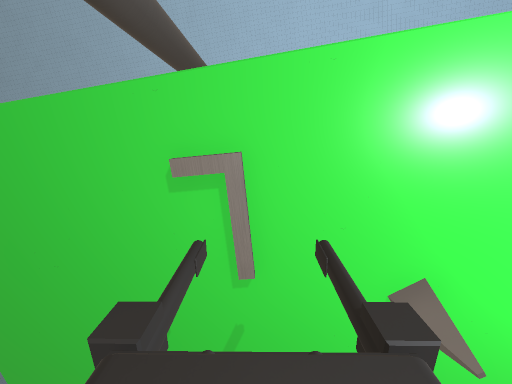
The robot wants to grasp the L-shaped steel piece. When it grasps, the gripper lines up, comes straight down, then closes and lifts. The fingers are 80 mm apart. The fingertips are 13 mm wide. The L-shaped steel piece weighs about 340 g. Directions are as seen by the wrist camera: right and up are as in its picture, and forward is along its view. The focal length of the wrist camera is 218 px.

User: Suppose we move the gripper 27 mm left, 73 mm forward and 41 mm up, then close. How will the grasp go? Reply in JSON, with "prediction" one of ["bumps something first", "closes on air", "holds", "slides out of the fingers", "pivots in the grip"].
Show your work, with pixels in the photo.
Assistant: Open fingertips: (196, 192) and (271, 191)
Their height above the table: 7 mm
Way in: clear.
The fingers overlap it by 4 mm from their tips.
Width at the pads: 19 mm
Once gripped, the pads press on it about 5° from head-on.
Weight: about 340 g
Center of mass: (229, 205), 17 mm horizontally from the middle of where it's gripped
The pads can hold that.
Answer: {"prediction": "holds"}

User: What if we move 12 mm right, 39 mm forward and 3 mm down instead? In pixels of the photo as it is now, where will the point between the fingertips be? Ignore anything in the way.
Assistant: (273, 239)

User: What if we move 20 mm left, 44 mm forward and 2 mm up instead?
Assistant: (238, 233)
